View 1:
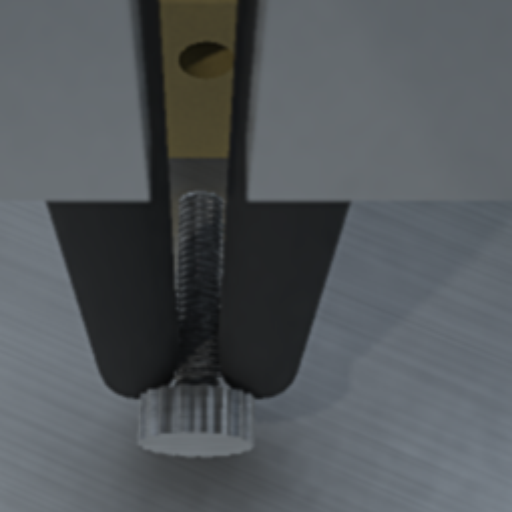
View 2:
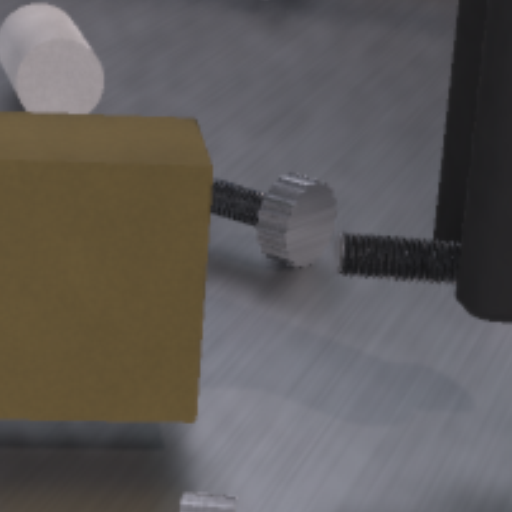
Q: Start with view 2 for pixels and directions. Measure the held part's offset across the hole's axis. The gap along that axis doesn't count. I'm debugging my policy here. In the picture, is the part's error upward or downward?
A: Downward
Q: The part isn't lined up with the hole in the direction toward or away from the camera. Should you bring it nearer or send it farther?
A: Nearer
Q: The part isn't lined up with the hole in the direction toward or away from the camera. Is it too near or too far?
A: Too far
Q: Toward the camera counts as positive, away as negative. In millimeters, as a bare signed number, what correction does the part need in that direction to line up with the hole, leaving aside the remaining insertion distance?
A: 0.7
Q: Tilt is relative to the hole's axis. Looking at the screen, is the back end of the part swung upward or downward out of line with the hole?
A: downward
